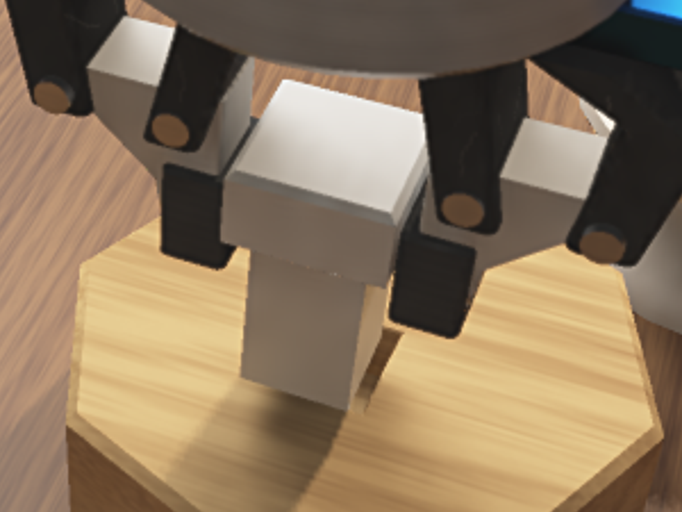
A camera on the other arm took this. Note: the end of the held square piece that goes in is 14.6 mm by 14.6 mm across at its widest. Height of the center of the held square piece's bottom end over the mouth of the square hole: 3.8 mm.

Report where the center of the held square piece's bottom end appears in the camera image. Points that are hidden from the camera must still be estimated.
[310, 359]
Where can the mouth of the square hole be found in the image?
[323, 354]
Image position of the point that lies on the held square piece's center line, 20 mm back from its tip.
[324, 247]
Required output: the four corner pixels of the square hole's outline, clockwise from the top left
[287, 299], [402, 332], [361, 413], [242, 376]
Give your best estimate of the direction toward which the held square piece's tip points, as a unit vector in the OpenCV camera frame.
[0.01, 0.71, 0.70]
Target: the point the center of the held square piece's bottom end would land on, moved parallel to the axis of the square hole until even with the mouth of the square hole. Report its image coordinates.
[309, 379]
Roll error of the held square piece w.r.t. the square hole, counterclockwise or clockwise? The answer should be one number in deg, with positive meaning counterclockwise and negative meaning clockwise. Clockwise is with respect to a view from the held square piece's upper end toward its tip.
2
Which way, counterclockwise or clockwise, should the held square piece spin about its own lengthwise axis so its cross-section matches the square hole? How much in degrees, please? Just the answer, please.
2 degrees clockwise
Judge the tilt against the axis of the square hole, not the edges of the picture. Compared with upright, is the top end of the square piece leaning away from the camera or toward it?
toward
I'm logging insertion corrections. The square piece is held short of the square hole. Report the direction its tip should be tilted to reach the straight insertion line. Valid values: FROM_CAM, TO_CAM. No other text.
TO_CAM
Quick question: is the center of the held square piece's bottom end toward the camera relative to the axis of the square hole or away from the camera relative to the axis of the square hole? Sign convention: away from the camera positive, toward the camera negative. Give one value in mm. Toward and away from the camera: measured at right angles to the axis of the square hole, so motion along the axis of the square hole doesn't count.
-5.1
